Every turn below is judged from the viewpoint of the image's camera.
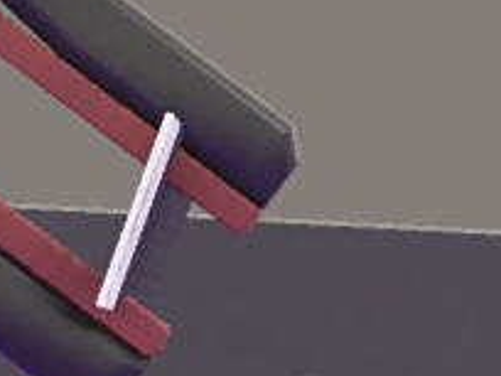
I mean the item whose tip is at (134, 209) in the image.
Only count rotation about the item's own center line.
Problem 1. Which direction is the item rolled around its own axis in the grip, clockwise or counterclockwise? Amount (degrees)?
Counterclockwise, 17 degrees
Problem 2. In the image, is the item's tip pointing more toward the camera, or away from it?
Toward
